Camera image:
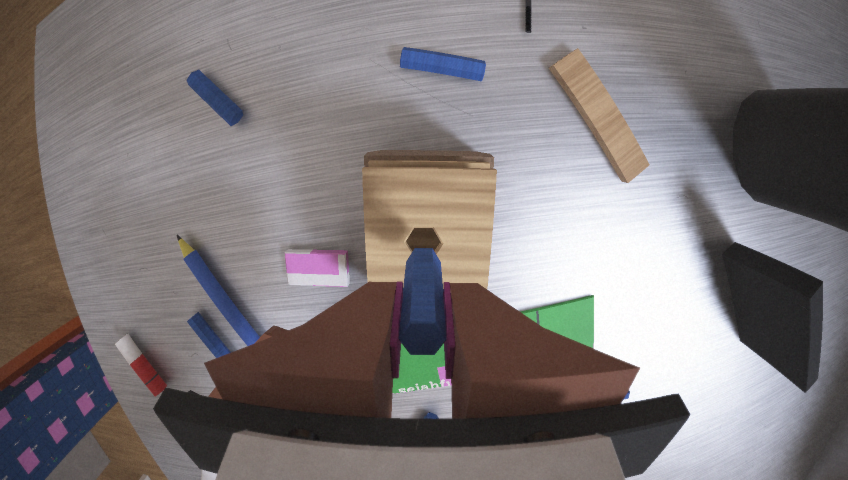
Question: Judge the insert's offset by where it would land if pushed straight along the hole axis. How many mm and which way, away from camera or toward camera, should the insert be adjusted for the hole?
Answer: 1 mm toward the camera.

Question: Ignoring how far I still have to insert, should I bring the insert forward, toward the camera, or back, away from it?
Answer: I should bring it forward.

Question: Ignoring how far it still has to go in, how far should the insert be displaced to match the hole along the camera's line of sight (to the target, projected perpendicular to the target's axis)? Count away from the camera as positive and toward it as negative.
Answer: -1 mm
